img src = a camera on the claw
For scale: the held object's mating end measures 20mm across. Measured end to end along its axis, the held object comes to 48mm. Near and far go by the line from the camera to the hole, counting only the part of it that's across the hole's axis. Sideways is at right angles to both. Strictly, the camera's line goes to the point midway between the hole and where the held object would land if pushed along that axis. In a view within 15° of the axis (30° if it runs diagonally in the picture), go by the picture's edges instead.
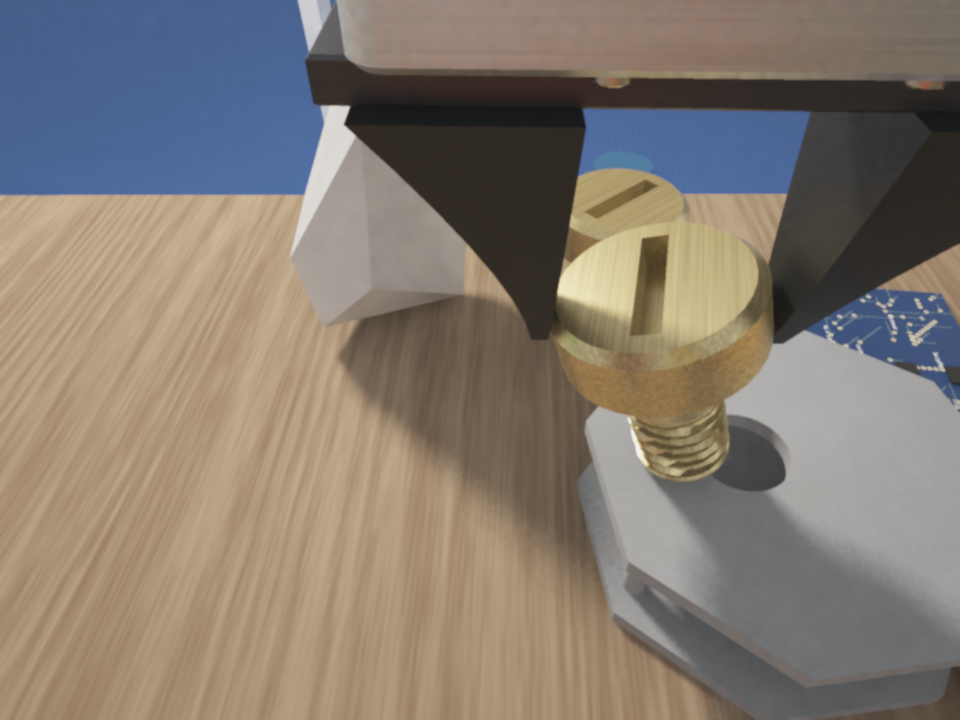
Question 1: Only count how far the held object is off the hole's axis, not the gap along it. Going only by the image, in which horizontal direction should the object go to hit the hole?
Rightward
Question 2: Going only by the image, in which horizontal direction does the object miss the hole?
Leftward
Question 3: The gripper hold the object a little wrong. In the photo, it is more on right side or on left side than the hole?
Left side
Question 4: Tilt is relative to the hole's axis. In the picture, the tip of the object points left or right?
right
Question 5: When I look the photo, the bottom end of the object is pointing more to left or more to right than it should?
right
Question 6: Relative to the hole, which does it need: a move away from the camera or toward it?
away
